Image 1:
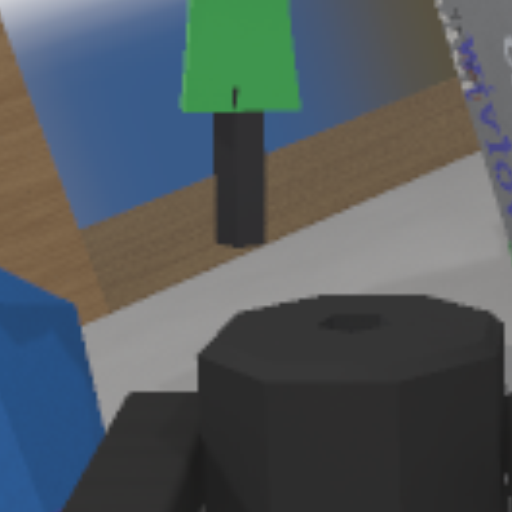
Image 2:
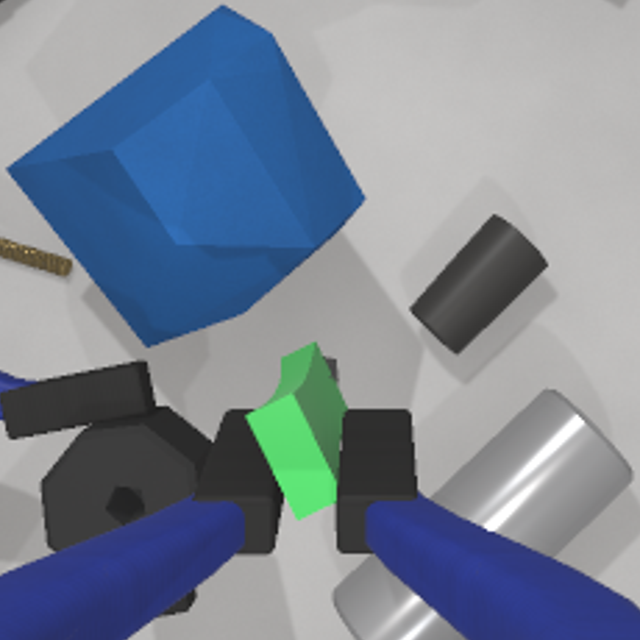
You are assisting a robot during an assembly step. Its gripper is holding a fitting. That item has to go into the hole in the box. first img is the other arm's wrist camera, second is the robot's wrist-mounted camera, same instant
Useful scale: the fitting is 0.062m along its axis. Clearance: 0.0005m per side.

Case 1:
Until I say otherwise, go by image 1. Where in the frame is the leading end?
(242, 242)
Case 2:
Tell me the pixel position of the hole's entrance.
(354, 322)
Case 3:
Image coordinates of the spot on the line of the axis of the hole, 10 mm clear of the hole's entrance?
(350, 220)
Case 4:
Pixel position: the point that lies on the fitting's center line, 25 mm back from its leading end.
(238, 39)
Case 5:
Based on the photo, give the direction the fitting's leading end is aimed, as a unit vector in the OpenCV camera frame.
[0.00, 0.99, 0.15]
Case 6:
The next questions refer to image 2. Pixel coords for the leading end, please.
(322, 371)
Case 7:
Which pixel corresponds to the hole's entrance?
(126, 504)
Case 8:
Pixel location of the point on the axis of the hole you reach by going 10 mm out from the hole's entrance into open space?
(111, 520)
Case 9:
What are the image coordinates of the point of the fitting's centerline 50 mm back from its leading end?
(302, 433)
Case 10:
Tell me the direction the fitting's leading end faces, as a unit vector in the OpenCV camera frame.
[-0.02, -0.02, 1.00]
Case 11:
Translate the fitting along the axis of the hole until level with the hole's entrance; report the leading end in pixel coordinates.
(322, 371)
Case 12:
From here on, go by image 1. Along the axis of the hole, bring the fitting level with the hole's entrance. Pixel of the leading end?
(242, 244)
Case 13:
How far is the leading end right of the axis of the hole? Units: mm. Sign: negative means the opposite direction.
-11.6
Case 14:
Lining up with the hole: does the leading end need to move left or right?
right
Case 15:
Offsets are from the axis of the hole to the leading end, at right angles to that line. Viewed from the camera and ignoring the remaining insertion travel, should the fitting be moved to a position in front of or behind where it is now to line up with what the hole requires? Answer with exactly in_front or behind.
in_front
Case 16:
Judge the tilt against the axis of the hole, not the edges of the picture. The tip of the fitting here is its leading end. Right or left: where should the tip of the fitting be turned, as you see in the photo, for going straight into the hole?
right
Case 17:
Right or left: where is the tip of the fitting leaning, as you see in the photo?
left
